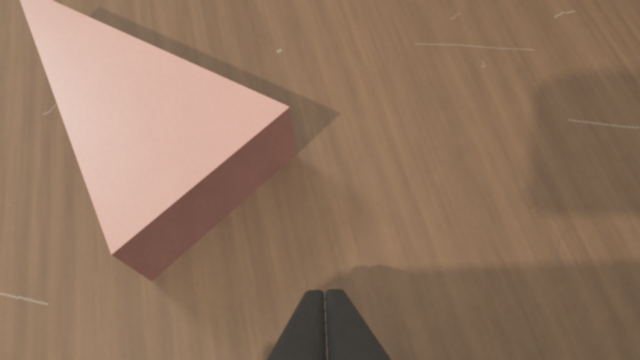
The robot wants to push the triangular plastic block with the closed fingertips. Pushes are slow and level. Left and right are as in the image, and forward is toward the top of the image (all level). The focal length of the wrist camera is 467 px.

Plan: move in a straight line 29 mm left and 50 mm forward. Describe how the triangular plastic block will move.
It slides, and turns counterclockwise by about 10° (seen from above).

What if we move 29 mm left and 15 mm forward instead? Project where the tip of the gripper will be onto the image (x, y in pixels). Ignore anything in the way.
(210, 239)
